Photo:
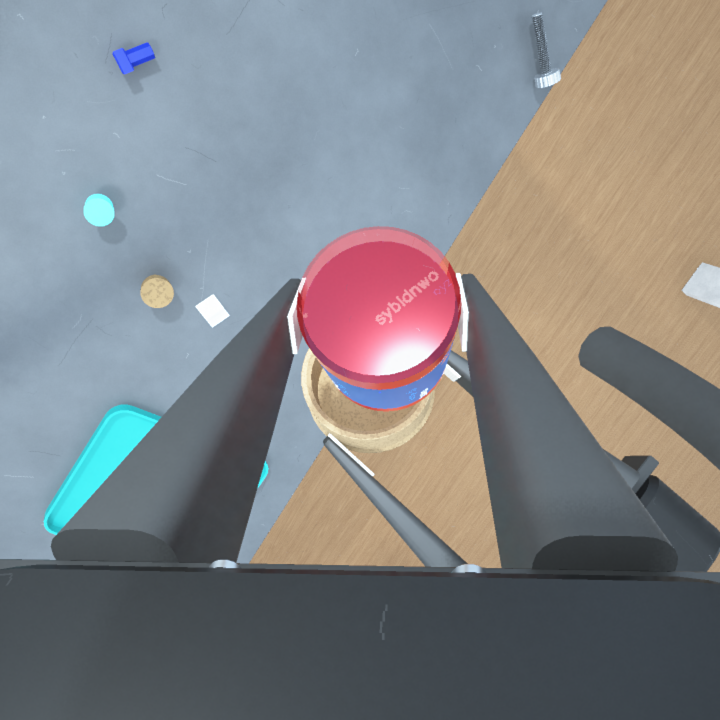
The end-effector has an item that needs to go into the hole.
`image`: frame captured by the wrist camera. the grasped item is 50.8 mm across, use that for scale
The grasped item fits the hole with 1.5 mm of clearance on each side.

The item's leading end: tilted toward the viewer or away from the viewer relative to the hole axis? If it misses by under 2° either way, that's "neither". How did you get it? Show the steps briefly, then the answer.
Leading end at [386, 351]
50 mm back along its center line: [380, 314]
If it were straight, that would be at [379, 299]
The difference has a component of 14.9 px toward the viewer
At about 2.75 px/mm, that's 14.9 / 2.75 = 5.4 mm
Its rear end leans asin(5.4 / 50) = 6° that way, so its leading end points away from the viewer
Final answer: Away

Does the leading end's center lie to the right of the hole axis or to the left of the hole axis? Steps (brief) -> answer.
Leading end at [386, 351], hole at [366, 373]
Gap along the axis ≈ 31.2 mm
Pushed straight in, it lands at [389, 374]
Its miss has a component of 21.8 px to the right
Scale that way ≈ 2.12 px/mm
Offset = 21.8 / 2.12 = 10.3 mm
Final answer: Right

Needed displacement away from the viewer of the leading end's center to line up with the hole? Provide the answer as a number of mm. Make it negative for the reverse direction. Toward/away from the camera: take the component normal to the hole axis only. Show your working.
Leading end at [386, 351], hole at [366, 373]
Gap along the axis ≈ 31.2 mm
Pushed straight in, it lands at [389, 374]
Its miss has a component of 4.7 px toward the viewer
Scale that way ≈ 2.02 px/mm
Offset = 4.7 / 2.02 = 2.3 mm
Final answer: +2.3
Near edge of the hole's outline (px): [376, 429]
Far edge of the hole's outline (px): [357, 322]
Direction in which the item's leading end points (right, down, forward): [0.09, 0.23, 0.97]
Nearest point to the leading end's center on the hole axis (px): [361, 350]
